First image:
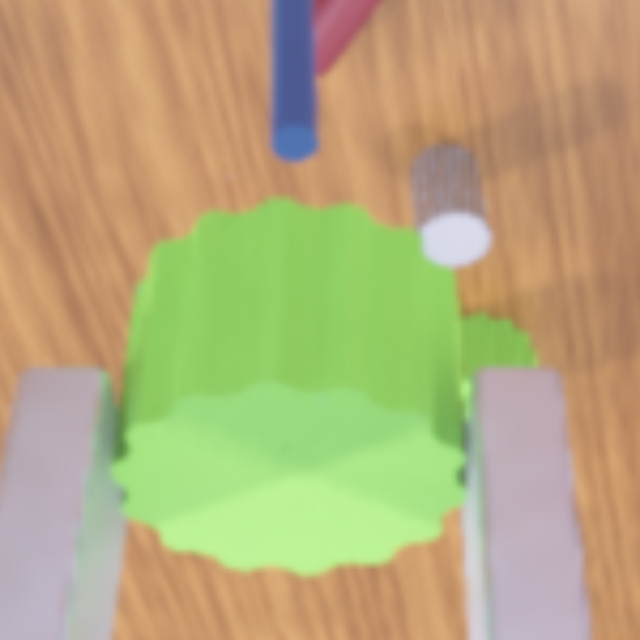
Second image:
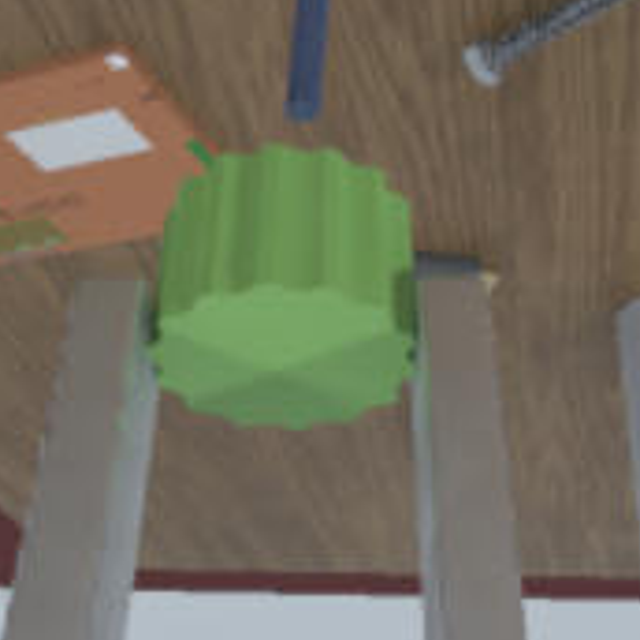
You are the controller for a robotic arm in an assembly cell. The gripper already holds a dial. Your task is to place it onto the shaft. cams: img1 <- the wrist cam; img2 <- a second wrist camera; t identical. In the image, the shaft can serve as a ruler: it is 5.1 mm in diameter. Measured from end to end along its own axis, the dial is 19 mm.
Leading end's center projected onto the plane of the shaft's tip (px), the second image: (301, 98)
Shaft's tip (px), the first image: (295, 143)
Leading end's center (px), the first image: (298, 303)
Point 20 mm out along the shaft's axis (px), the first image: (297, 282)
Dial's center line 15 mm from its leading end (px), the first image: (292, 443)
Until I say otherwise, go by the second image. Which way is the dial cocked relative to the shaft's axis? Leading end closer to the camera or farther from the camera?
Farther
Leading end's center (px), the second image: (289, 224)
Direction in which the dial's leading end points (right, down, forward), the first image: [0.00, -0.65, 0.76]
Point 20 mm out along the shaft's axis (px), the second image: (289, 239)
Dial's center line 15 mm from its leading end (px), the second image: (284, 330)
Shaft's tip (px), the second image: (302, 112)
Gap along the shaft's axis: 0.0197 m
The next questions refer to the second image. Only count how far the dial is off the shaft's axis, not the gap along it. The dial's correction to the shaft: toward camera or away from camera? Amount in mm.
Away from camera, 3.3 mm.
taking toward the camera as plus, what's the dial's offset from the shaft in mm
+3.3 mm
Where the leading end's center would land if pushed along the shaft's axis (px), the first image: (296, 167)
